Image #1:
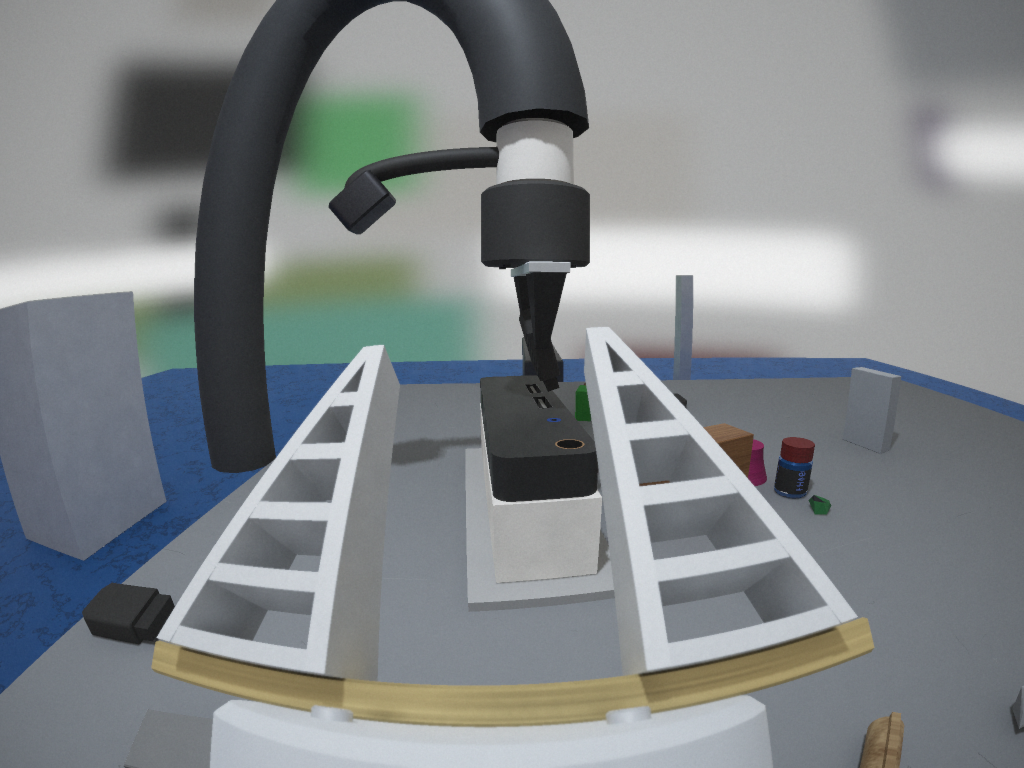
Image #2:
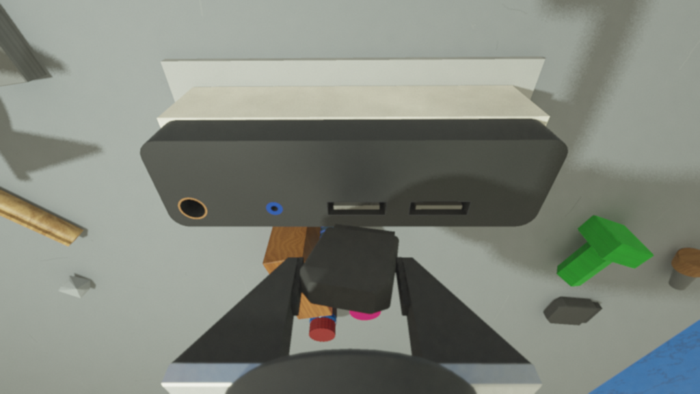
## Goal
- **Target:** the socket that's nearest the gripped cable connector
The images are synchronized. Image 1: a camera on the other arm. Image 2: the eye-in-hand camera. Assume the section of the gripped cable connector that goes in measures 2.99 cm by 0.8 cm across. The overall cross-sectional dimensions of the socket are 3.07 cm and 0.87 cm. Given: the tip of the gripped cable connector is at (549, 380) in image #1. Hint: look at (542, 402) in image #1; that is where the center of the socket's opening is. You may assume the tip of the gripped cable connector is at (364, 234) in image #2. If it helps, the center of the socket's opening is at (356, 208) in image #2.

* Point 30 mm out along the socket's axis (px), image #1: (542, 358)
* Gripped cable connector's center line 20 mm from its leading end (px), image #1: (541, 354)
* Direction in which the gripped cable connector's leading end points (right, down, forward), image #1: [0.28, 0.86, 0.42]
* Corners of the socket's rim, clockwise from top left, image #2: (326, 202), (386, 201), (385, 214), (327, 214)
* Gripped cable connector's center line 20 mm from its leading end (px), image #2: (356, 255)
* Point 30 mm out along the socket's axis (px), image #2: (357, 251)
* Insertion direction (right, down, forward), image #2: [0.01, -0.63, 0.78]
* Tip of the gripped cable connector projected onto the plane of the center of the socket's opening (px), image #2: (363, 216)
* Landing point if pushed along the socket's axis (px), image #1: (549, 400)
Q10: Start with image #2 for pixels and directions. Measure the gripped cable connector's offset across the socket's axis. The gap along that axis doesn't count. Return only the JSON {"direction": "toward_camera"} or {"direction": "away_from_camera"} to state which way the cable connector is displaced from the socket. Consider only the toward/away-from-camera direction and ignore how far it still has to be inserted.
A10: {"direction": "away_from_camera"}
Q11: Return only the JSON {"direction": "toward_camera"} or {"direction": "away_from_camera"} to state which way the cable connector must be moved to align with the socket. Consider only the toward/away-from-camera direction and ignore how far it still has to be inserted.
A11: {"direction": "toward_camera"}
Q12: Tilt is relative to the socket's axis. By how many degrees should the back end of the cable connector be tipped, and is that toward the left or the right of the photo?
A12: 12°, toward the right.
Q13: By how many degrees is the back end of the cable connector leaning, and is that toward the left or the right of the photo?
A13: 12°, toward the left.
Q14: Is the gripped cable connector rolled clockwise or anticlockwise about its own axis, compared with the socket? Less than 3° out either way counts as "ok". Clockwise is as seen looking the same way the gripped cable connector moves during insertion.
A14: ok
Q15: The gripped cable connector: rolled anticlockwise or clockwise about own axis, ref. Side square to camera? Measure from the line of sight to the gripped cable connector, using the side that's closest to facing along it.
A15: Anticlockwise
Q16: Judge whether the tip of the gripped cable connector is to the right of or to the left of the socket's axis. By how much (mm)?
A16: 3.5 mm right
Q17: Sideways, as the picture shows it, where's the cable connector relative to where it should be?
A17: Too far right
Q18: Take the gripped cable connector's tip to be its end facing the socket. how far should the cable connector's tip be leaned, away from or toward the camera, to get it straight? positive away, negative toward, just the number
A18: -17°
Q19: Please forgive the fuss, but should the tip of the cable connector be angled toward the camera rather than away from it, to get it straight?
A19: Yes
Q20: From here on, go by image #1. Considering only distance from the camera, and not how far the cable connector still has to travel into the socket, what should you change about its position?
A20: Move it closer to the camera
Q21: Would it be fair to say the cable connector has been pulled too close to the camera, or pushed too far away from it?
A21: pushed
